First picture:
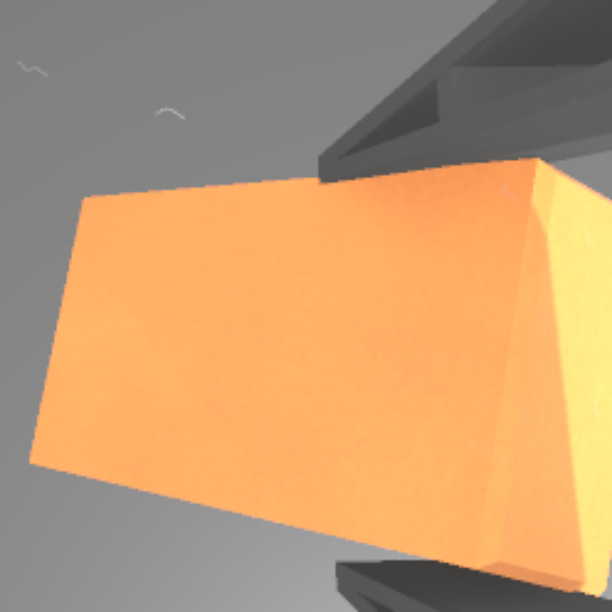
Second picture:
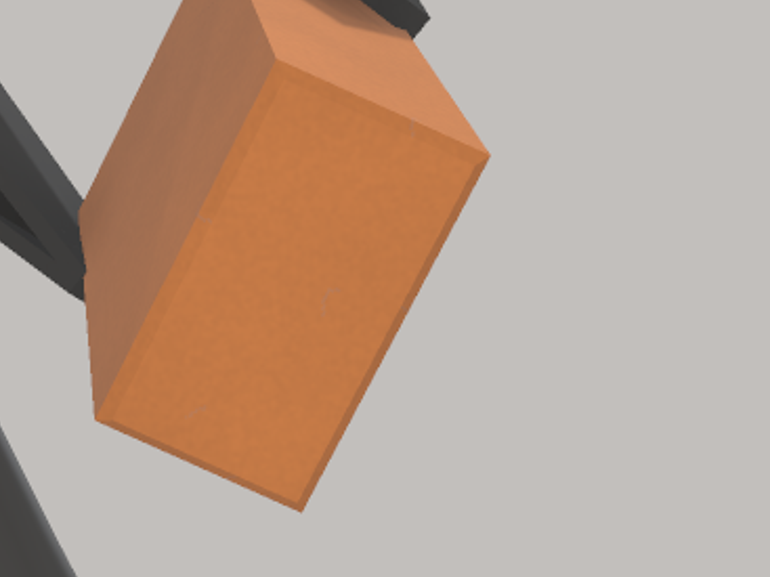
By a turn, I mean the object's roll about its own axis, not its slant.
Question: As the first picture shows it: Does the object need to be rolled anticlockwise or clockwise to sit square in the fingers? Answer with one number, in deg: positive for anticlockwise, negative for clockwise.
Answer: 14.3
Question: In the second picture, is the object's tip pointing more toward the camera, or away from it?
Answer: toward
